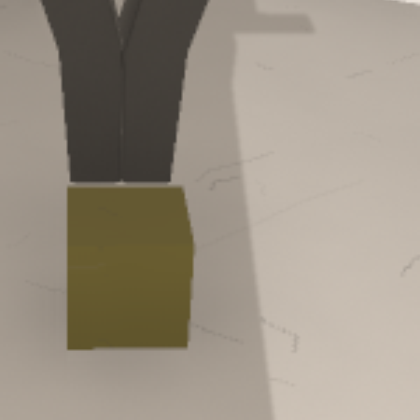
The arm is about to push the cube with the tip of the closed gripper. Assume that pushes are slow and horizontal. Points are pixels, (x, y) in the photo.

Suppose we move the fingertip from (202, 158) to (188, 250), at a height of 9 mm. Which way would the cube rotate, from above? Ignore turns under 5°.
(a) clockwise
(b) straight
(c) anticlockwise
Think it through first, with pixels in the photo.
In the photo, it goes mostly down.
The center of mass is at (126, 266). Projected to the push's height, it's at (126, 271).
The push's line passes right of the center of mass.
Pushing down, right of the center of mass, turns it clockwise.
Answer: a
